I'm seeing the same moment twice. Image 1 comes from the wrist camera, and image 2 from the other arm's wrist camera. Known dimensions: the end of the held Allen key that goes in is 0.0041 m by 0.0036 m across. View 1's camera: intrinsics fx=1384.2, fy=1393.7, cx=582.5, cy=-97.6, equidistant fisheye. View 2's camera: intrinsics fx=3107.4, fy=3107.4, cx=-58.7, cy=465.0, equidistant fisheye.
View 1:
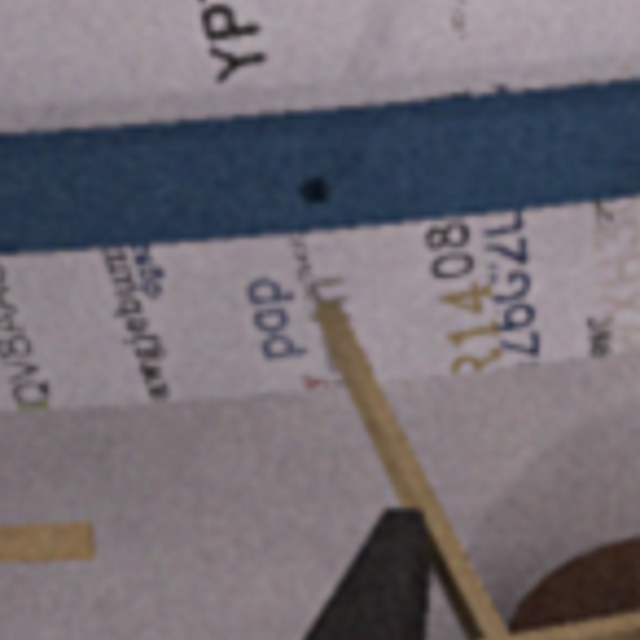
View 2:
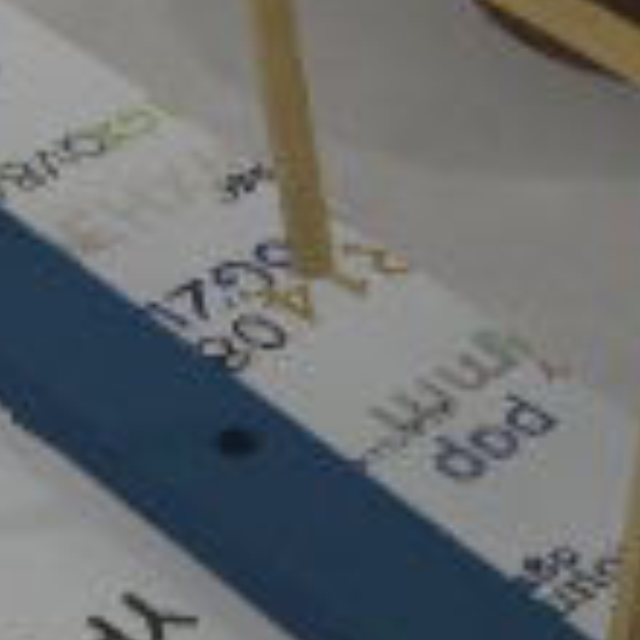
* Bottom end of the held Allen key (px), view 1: [328, 310]
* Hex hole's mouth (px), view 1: [315, 190]
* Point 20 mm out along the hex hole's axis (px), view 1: [323, 275]
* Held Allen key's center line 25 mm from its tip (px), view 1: [376, 413]
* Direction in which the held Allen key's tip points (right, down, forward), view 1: [-0.38, -0.23, 0.90]
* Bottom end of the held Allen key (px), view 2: [313, 272]
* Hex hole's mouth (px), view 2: [236, 442]
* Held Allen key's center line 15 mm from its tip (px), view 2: [290, 133]
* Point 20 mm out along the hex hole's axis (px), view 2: [247, 269]
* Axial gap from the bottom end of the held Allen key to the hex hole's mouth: 16.1 mm
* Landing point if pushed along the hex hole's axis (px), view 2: [303, 409]
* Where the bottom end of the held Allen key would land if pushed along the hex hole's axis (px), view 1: [320, 241]
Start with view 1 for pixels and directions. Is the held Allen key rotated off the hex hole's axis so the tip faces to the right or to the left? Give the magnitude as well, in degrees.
Left, 9.8°
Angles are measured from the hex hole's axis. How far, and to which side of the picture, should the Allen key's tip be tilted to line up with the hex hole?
9.8° to the right
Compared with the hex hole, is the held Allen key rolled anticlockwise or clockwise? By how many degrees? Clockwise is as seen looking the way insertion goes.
Can't tell exactly from this view: probably between 18.0° clockwise and 19.0° anticlockwise. A closer look or another angle would help.
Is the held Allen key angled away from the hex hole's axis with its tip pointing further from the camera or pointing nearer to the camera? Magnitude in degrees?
Further, 6.7°
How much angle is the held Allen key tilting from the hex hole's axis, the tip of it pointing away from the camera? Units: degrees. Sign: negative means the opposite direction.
6.7
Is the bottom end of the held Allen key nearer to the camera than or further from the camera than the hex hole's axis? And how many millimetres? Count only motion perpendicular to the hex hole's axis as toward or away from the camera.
Further, 8.5 mm
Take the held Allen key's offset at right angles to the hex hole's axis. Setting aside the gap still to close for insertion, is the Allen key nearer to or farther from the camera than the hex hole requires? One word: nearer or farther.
farther
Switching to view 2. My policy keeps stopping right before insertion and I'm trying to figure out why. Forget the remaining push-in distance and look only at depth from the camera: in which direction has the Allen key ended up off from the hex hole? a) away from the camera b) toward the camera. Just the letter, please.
a
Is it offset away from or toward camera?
Away
